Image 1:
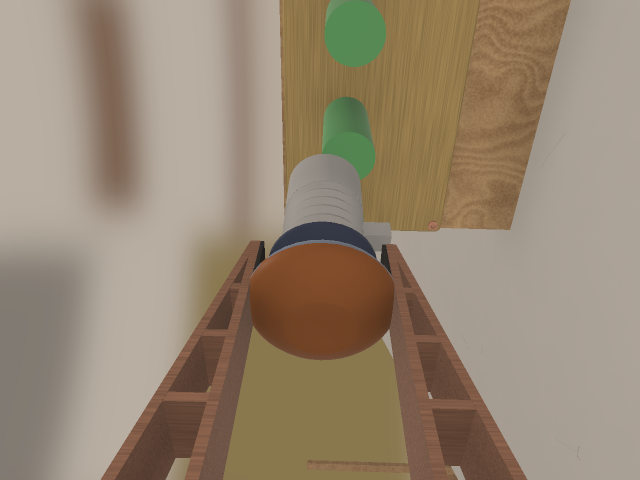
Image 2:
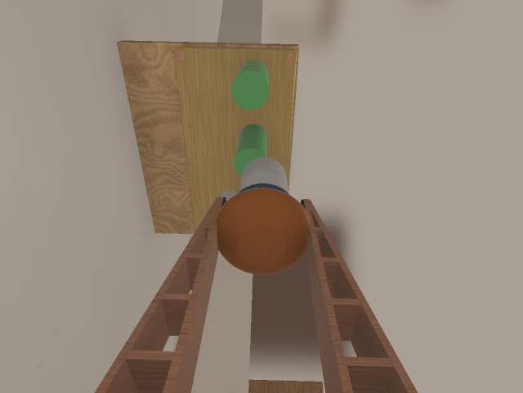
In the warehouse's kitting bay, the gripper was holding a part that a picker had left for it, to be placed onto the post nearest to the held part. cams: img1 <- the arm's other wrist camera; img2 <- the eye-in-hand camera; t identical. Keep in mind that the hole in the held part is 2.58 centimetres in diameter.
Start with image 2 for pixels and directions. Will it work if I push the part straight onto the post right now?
No. Swing the part's rear end 5° away from the camera, pivoting on its leading end. Shift the part 10.5 mm left and 2.5 mm away from the camera. Then slide it straight on.
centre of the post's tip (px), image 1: (348, 158)
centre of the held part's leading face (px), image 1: (324, 185)
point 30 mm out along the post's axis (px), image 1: (350, 186)
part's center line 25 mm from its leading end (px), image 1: (323, 219)
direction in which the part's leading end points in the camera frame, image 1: [0.02, -0.61, 0.80]
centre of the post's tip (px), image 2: (250, 164)
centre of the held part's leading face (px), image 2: (264, 178)
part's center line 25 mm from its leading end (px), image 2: (263, 193)
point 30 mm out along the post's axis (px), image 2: (248, 183)
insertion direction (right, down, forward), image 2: [0.02, -0.51, 0.86]
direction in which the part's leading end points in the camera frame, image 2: [0.02, -0.43, 0.90]
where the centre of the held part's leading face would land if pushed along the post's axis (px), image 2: (264, 162)
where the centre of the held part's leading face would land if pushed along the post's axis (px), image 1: (325, 161)
